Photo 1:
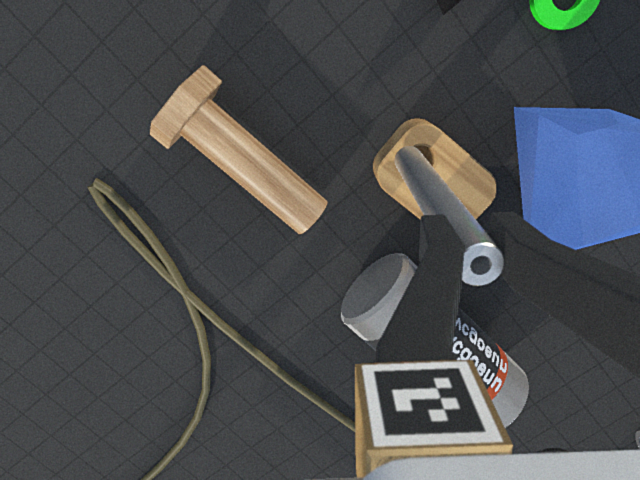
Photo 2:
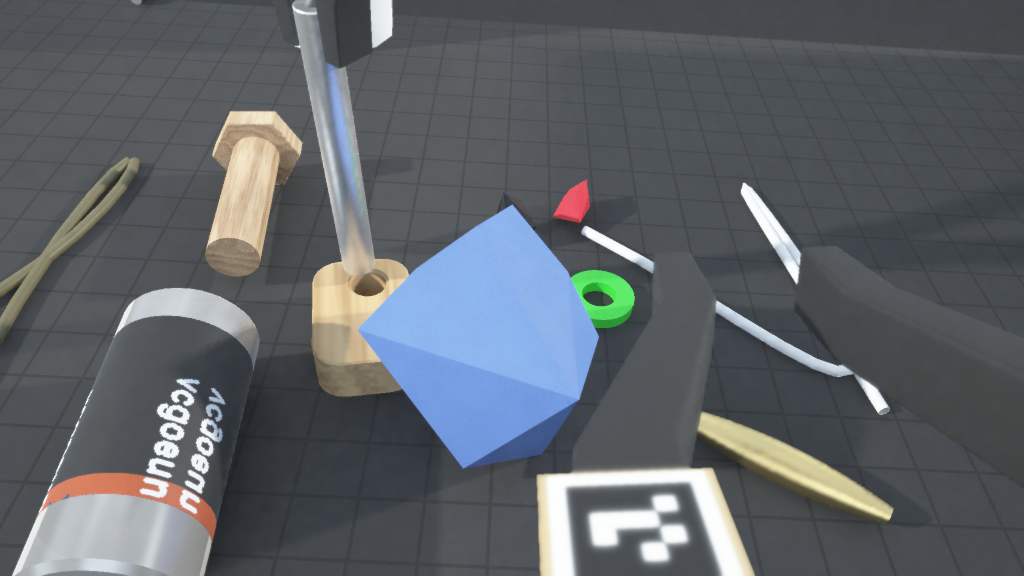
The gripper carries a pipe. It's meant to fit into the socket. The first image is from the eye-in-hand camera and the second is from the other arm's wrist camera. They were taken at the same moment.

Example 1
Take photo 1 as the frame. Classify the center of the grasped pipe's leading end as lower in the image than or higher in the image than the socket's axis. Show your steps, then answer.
Leading end at (408, 159), socket at (420, 160)
Gap along the axis ≈ 4.1 mm
Pushed straight in, it lands at (406, 157)
Its miss has a component of 3.0 px toward the top of the picture
Scale that way ≈ 2.26 px/mm
Offset = 3.0 / 2.26 = 1.3 mm
Answer: Higher

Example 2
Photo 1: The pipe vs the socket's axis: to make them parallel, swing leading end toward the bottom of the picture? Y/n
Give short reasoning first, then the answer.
Leading end at (408, 159)
50 mm back along its center line: (434, 197)
If it were straight, that would be at (434, 190)
The difference has a component of 7.3 px toward the bottom of the picture
At about 2.84 px/mm, that's 7.3 / 2.84 = 2.6 mm
Its back end leans asin(2.6 / 50) = 3° that way, so its leading end points toward the top of the picture
Answer: Yes

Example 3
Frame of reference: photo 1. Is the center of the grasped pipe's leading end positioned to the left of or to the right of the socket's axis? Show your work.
Leading end at (408, 159), socket at (420, 160)
Gap along the axis ≈ 4.1 mm
Pushed straight in, it lands at (406, 157)
Its miss has a component of 14.2 px left
Scale that way ≈ 2.27 px/mm
Offset = 14.2 / 2.27 = 6.3 mm
Answer: Left
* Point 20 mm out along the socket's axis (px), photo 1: (430, 170)
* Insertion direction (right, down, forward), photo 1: [-0.01, -0.35, 0.94]
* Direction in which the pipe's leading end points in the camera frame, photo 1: [-0.01, -0.40, 0.92]
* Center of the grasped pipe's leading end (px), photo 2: (359, 264)
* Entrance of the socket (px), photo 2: (368, 282)
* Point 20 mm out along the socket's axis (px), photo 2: (364, 241)
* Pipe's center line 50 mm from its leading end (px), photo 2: (340, 155)
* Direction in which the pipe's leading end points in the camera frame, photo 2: [-0.03, 0.69, 0.72]
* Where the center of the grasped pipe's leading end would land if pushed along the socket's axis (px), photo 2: (360, 272)
